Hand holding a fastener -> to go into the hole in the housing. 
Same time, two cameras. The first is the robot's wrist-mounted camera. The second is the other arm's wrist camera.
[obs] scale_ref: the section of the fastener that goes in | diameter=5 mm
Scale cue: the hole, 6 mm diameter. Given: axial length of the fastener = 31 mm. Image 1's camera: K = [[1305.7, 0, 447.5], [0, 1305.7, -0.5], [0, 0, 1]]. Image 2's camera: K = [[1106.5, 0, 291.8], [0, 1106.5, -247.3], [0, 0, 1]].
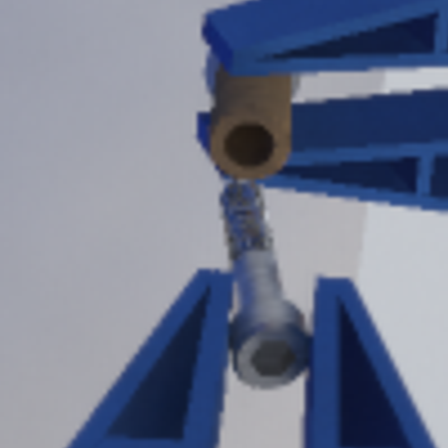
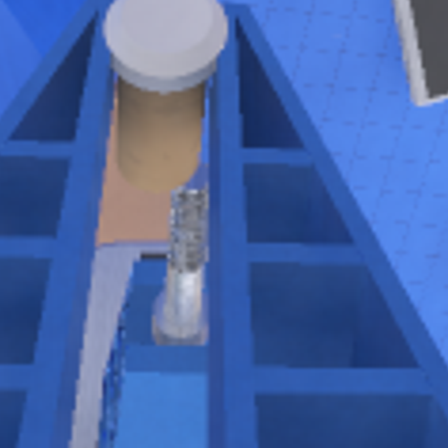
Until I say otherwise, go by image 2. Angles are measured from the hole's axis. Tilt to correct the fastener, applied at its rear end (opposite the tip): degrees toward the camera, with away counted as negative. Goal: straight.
-7°
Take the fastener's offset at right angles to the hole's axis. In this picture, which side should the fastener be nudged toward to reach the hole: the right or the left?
It should be nudged toward the left.
